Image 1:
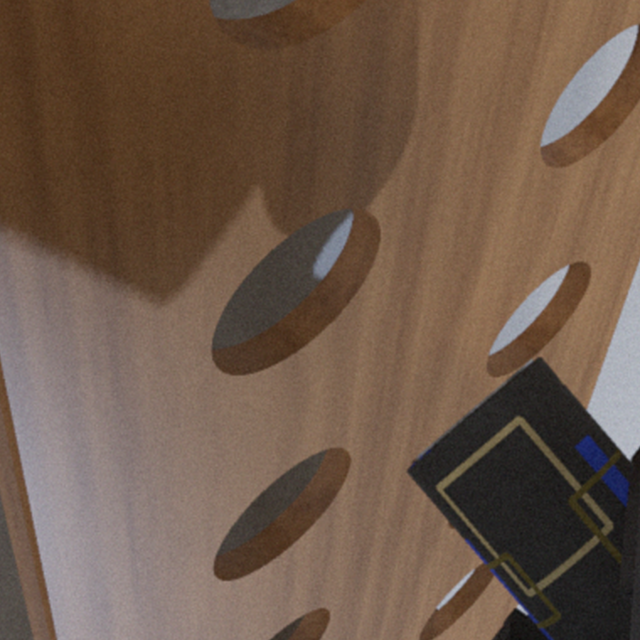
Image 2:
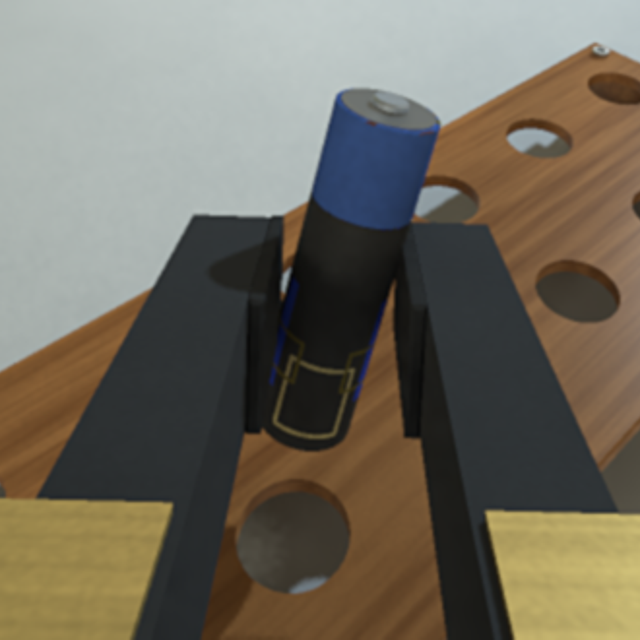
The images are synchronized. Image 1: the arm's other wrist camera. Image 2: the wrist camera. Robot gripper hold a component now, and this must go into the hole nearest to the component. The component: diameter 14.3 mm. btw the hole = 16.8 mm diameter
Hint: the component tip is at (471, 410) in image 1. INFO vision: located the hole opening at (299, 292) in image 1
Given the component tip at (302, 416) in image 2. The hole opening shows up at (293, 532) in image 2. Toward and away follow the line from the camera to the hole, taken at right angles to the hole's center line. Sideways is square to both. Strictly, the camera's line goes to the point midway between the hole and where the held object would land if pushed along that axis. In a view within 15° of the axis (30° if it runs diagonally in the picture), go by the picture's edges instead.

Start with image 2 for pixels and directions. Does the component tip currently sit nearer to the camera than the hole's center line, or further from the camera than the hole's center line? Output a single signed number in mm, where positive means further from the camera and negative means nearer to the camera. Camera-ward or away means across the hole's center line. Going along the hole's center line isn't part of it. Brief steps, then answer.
Image 2: leading end at (302, 416), hole at (293, 532)
Image 1: leading end at (471, 410), hole at (299, 292)
Let g be the gap along the axis, d the offset away from image 2's camera, and s the offset to the right in image 2
s ≈ 1.2 mm
In image 2 it looks 14.8 mm out along the axis: 0.5 g + 0.87 d - 0.01 s = 14.8
In image 1 it looks 16.6 mm out along the axis: 0.9 g + 0.4 d + 0.17 s = 16.6
Solving: g = 14.3 mm, d = 8.8 mm
Final answer: 8.8
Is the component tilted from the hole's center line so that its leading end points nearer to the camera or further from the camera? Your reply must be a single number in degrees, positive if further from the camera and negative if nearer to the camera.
-13
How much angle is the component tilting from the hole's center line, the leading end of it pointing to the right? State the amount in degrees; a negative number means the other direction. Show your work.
Leading end at (302, 416)
50 mm back along its center line: (389, 107)
If it were straight, that would be at (304, 143)
The difference has a component of 89.0 px to the right
At about 8.06 px/mm, that's 89.0 / 8.06 = 11.0 mm
Its back end leans asin(11.0 / 50) = 13° that way, so its leading end points to the left
Final answer: -13
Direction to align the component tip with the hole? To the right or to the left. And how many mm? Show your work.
Leading end at (302, 416), hole at (293, 532)
Gap along the axis ≈ 14.3 mm
Pushed straight in, it lands at (301, 475)
Its miss has a component of 7.7 px to the right
Scale that way ≈ 6.63 px/mm
Offset = 7.7 / 6.63 = 1.2 mm
Final answer: left, 1.2 mm
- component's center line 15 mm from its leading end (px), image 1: (590, 549)
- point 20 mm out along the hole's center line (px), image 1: (477, 458)
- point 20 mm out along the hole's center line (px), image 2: (293, 448)
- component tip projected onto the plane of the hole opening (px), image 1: (353, 302)
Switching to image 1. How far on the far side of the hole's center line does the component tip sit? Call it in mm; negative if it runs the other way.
8.7
